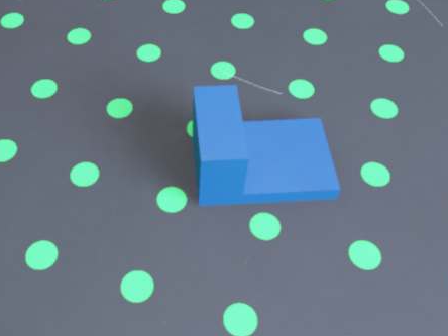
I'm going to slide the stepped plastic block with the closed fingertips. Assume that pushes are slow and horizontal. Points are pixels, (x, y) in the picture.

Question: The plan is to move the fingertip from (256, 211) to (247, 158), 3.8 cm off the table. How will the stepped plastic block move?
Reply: It slides along with almost no turn.
